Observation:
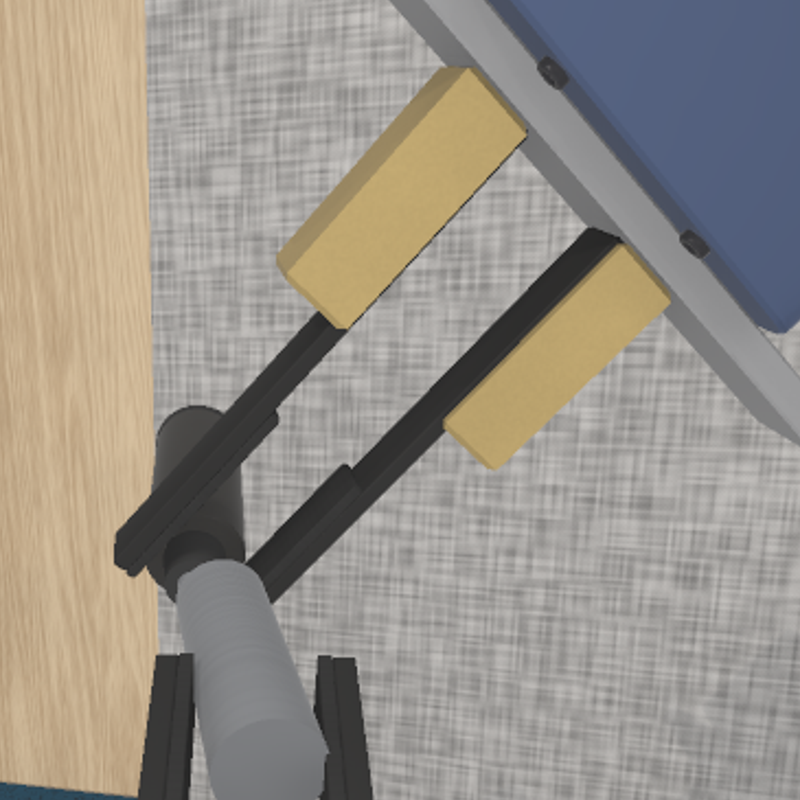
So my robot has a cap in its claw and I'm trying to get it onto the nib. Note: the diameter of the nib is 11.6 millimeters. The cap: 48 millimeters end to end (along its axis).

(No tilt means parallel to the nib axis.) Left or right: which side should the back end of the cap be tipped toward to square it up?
Left
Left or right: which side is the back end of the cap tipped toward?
Right
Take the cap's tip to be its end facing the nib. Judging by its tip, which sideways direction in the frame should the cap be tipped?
Right
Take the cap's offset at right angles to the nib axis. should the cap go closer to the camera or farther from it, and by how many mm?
farther from the camera, 8 mm
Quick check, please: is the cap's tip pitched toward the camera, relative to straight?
No
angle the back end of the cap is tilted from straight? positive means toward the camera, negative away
+8°
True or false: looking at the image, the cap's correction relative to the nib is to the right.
False
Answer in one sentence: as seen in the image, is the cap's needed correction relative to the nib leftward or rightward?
Its needed correction is leftward.
